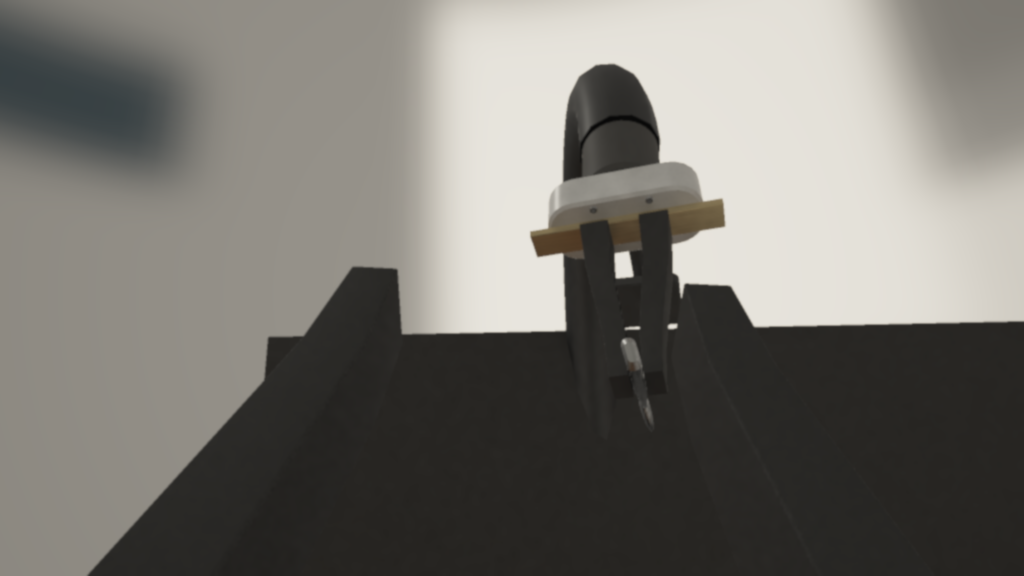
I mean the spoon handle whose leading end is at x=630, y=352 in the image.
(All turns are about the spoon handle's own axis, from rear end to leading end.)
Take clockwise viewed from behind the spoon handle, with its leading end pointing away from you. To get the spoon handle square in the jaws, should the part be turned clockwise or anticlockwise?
Anticlockwise

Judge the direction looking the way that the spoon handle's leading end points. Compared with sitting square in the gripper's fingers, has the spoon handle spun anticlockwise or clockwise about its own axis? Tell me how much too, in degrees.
9° clockwise
